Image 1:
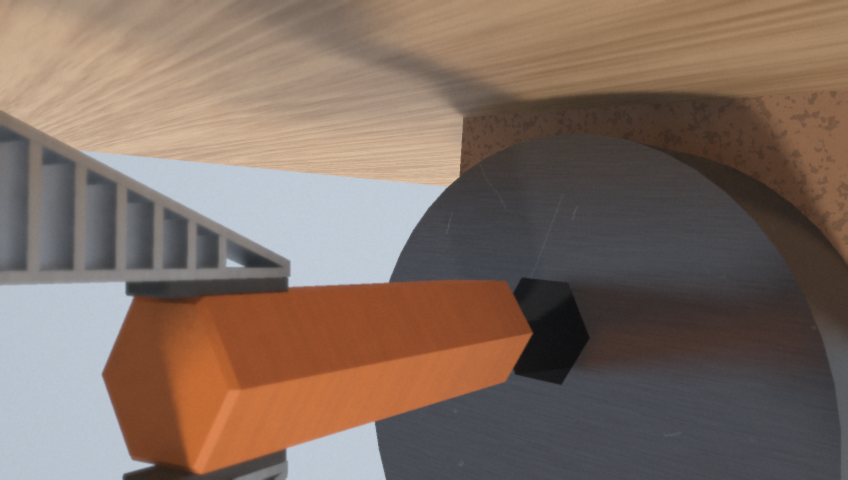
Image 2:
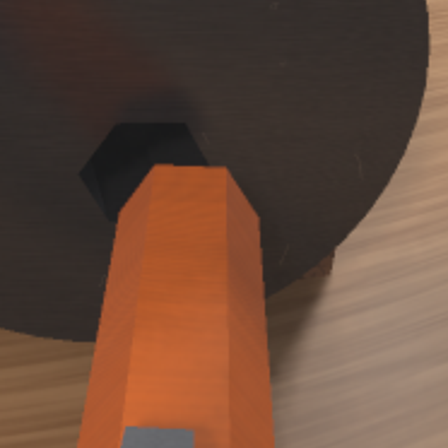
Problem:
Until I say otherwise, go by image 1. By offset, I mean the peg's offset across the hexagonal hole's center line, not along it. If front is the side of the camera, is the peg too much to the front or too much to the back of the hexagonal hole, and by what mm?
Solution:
Too much to the back, 5.6 mm.
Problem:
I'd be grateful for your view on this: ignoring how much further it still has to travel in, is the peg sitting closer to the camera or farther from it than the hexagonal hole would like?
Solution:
farther
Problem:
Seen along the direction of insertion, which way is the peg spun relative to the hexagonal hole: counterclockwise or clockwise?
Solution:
It's spun counterclockwise.
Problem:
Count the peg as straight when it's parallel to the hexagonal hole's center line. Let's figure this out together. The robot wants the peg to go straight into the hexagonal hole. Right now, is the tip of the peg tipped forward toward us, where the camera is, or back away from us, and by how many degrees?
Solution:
Back away from us, 15 degrees.
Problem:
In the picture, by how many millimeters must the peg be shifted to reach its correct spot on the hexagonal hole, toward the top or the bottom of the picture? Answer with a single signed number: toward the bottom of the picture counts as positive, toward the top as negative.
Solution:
+1.1 mm
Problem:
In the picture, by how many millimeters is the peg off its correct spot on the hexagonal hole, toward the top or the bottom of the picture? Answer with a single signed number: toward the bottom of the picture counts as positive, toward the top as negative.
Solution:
-1.1 mm
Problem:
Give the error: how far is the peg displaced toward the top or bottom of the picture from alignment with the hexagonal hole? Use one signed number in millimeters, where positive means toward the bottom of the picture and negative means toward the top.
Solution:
-1.1 mm
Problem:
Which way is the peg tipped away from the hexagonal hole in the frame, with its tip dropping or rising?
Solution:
rising
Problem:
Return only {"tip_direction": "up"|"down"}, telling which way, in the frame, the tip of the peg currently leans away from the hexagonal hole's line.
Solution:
{"tip_direction": "up"}
